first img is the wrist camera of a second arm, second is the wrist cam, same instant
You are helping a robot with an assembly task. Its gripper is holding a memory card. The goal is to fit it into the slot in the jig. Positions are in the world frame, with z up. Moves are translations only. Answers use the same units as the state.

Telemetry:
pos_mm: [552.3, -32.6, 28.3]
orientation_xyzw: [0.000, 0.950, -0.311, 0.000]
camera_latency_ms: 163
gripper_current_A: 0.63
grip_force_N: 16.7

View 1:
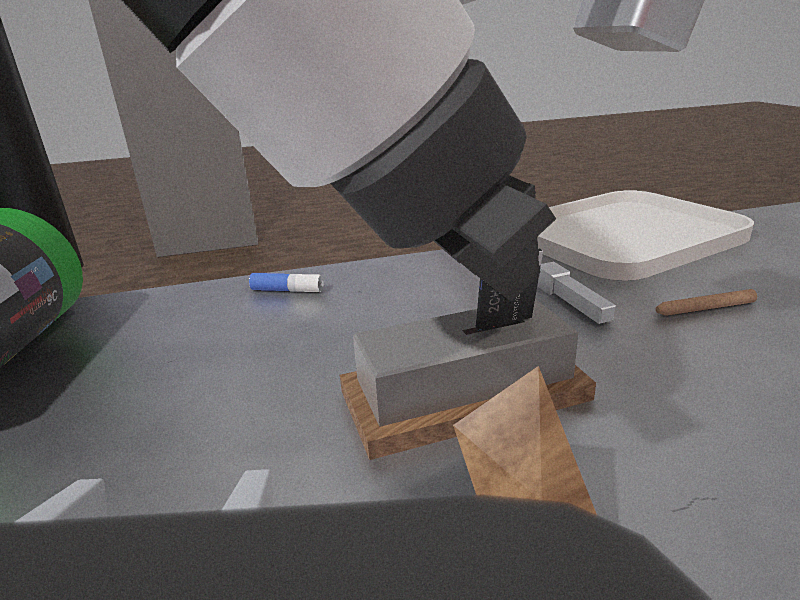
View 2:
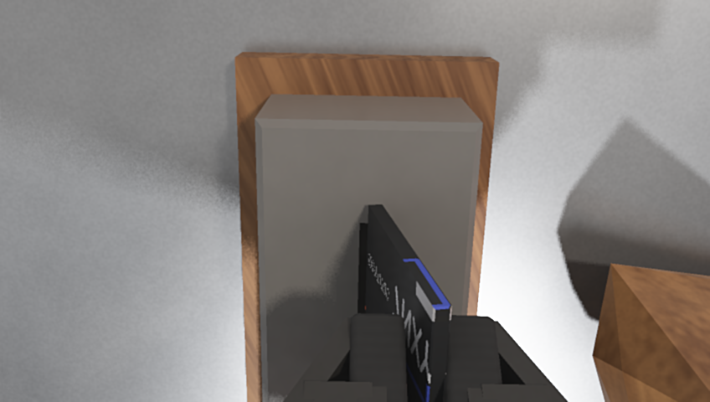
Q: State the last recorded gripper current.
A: 0.63 A
